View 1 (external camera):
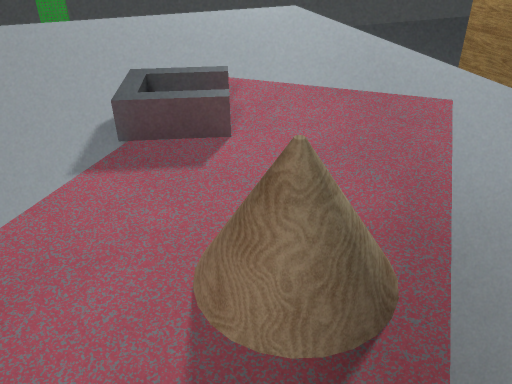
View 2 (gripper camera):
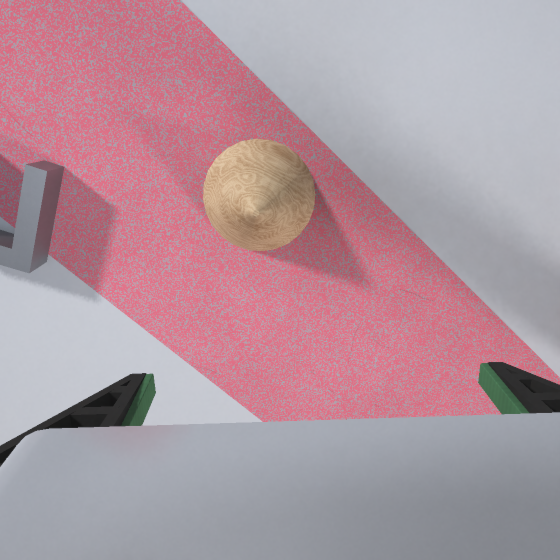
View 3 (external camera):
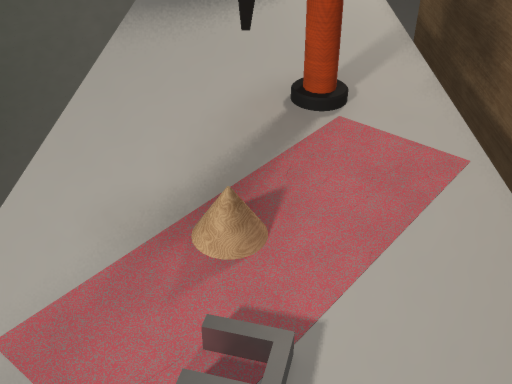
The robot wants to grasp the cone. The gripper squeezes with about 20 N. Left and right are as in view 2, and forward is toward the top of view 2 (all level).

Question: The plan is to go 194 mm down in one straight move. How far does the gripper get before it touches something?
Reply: All the way
